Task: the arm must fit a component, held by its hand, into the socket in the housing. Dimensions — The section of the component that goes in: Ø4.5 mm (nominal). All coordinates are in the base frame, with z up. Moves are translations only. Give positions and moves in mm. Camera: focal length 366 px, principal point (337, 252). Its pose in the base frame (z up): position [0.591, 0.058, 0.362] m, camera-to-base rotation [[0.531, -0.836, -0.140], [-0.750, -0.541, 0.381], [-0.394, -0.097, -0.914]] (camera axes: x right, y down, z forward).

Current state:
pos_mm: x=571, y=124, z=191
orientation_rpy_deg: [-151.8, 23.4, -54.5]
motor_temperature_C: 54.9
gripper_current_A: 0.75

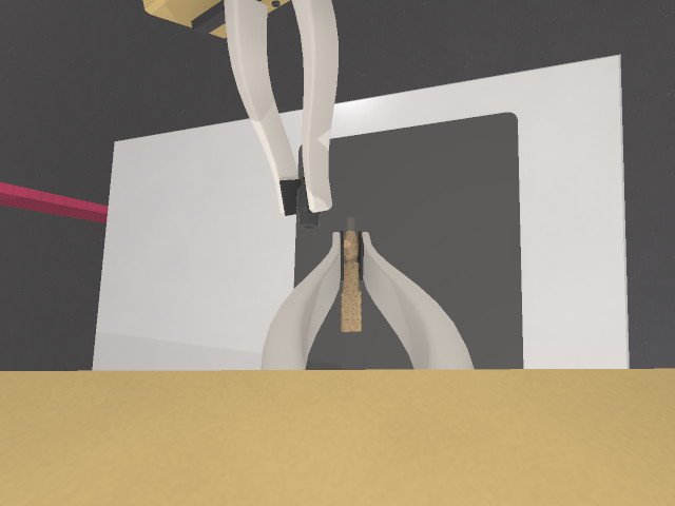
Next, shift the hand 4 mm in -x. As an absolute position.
x=567, y=124, z=191
